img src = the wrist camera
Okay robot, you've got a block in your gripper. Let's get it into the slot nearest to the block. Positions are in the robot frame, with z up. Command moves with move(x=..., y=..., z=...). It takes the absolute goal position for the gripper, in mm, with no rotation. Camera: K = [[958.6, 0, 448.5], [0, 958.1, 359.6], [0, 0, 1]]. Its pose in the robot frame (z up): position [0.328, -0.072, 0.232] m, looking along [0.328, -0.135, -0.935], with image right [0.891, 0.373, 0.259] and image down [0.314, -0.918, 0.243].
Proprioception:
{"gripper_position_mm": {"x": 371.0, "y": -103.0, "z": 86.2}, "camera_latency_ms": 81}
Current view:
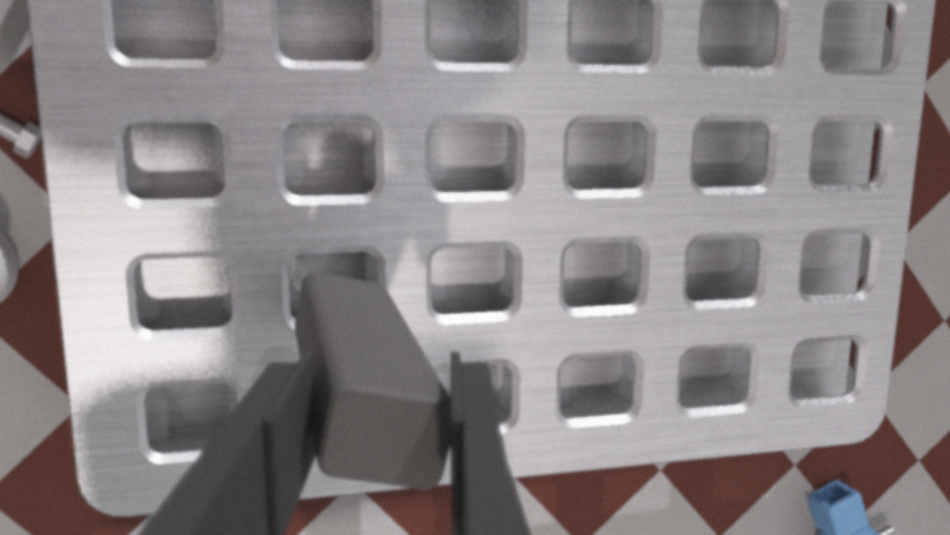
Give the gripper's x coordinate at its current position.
371.0 mm

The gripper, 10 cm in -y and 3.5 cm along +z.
move(x=371.0, y=-203.0, z=121.2)

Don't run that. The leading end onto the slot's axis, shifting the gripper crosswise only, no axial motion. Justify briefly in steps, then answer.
Now at {"x": 371.0, "y": -103.0, "z": 86.2}
Move by {"x": -1.2, "y": 2.8, "z": 0.0}
x: 371.0 - 1.2 = 369.8
y: -103.0 + 2.8 = -100.2
z: 86.2 + 0.0 = 86.2
Final answer: move(x=369.8, y=-100.2, z=86.2)
